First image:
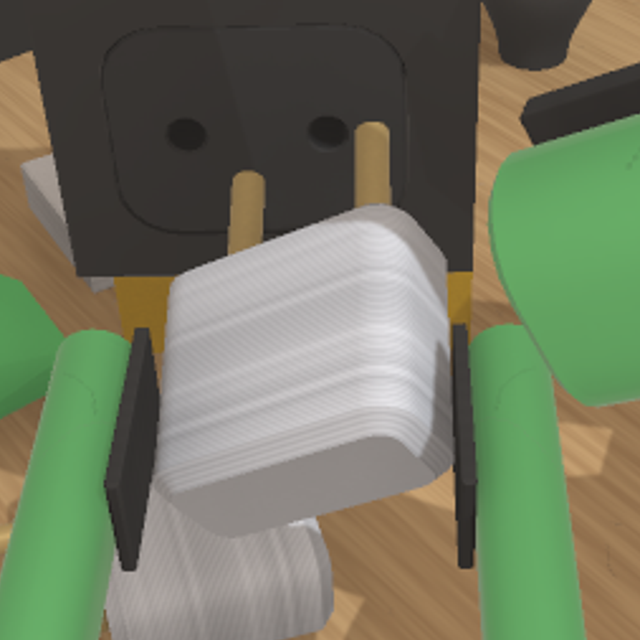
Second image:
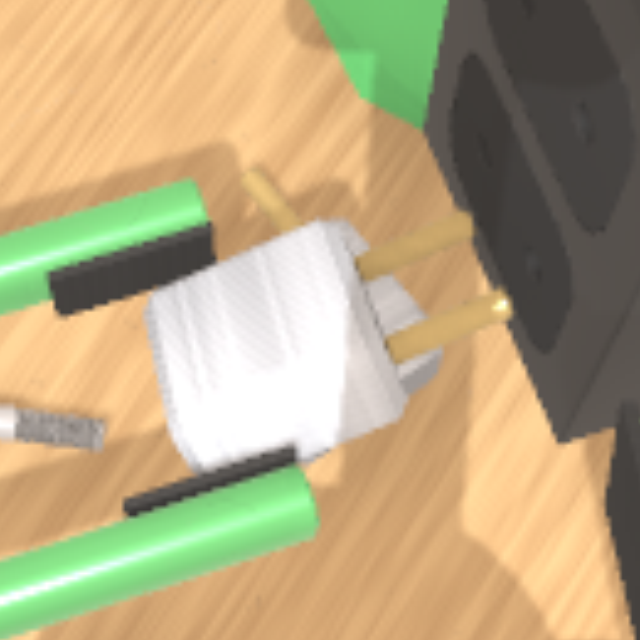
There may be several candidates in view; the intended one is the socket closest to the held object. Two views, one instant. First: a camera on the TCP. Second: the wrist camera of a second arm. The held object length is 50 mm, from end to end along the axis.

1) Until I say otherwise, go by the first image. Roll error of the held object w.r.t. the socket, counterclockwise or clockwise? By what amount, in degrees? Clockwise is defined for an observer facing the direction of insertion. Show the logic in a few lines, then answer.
Across its tip, its midline runs from (235, 184) to (386, 124)
Matched to the socket, that would run from (221, 157) to (397, 153)
So it's rolled about 28° counterclockwise
Final answer: counterclockwise, 28 degrees
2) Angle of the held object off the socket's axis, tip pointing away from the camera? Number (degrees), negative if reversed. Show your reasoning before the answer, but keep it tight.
If it were straight, the held object would be seen about 33° from end-on
It's seen about 48° from end-on
Its back end leans 48 - 33 = 15° farther from the camera, so its tip points closer to the camera
Final answer: -15
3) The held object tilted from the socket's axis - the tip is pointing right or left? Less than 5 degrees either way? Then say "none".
none
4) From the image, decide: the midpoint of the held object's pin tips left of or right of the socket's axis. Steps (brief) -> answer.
Tip at (309, 155), socket at (256, 135)
Gap along the axis ≈ 5.7 mm
Pushed straight in, it lands at (310, 131)
Its miss has a component of 53.4 px right
Scale that way ≈ 7.45 px/mm
Offset = 53.4 / 7.45 = 7.2 mm
Final answer: right
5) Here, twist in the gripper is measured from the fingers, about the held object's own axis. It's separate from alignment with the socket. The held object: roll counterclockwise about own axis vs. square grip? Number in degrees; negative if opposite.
28
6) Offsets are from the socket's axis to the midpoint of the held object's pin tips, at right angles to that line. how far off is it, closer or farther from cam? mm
closer, 1.4 mm
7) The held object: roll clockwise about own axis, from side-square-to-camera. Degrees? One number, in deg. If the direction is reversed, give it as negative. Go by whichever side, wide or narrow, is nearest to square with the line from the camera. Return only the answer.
-32
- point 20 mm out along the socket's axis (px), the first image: (246, 223)
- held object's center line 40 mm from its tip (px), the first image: (302, 415)
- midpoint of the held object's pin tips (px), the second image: (489, 260)
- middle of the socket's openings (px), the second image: (507, 206)
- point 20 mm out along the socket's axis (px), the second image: (376, 247)
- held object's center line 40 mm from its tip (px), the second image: (232, 370)
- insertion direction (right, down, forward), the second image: [0.95, -0.30, 0.10]
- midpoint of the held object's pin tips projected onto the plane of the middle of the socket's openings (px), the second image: (527, 248)
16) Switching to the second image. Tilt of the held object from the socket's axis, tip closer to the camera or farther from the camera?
closer
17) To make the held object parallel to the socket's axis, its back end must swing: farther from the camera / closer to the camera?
closer
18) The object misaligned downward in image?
Yes
